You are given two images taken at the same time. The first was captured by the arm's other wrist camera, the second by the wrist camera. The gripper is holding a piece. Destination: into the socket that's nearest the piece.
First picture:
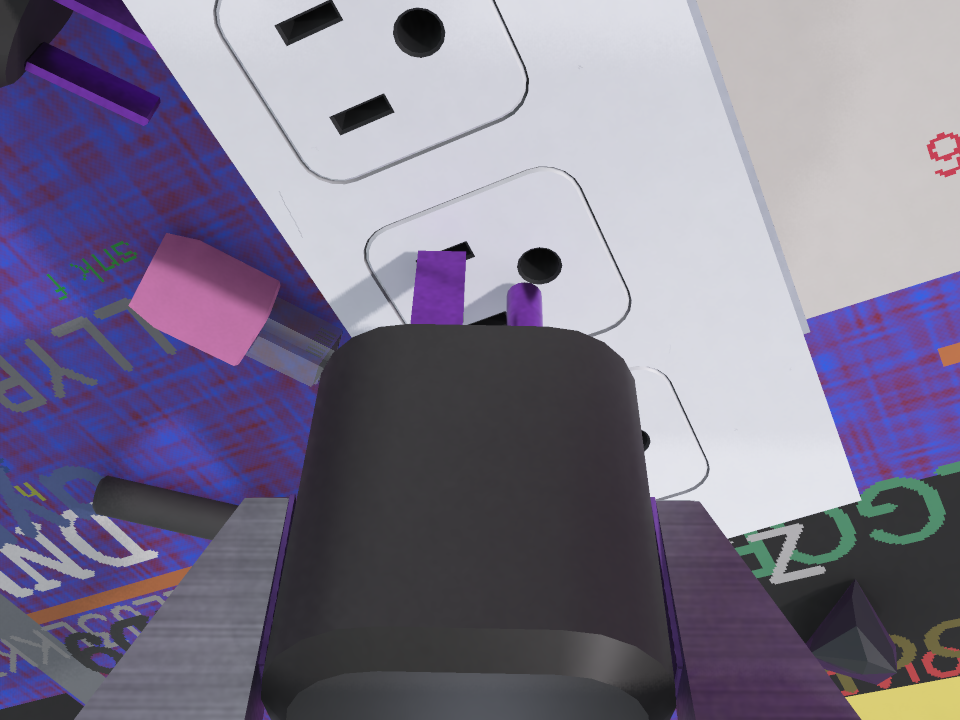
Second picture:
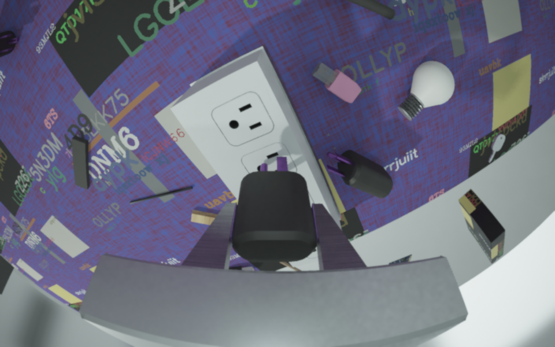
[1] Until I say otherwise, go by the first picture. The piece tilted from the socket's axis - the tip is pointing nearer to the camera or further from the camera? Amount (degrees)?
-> 1° nearer
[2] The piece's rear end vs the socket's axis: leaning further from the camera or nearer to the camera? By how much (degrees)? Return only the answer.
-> 1° further
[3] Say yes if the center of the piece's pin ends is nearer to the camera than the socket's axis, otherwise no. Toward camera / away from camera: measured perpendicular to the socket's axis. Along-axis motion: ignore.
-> no
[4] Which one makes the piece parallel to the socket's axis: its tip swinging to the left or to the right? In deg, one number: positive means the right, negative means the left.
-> -1
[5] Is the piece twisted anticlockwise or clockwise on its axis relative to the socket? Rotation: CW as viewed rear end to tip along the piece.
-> clockwise
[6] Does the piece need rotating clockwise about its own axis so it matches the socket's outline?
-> no
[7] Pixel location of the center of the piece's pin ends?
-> (480, 293)
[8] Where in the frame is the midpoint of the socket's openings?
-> (499, 280)
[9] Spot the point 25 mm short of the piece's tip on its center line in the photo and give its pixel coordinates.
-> (476, 421)
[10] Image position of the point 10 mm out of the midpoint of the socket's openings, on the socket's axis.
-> (500, 326)
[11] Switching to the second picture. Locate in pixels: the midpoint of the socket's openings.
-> (269, 165)
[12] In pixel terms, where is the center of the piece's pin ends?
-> (273, 165)
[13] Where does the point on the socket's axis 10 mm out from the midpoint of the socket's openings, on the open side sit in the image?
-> (269, 175)
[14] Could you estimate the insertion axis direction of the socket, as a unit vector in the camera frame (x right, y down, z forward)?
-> [-0.01, -0.62, 0.78]
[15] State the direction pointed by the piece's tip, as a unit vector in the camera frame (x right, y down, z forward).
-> [-0.02, -0.61, 0.80]
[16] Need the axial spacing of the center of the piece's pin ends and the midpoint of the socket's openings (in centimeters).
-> 0.14
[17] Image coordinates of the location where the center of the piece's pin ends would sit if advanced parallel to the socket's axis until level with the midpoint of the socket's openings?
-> (273, 164)
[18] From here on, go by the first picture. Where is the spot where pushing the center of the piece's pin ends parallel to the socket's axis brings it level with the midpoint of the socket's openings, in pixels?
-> (480, 287)
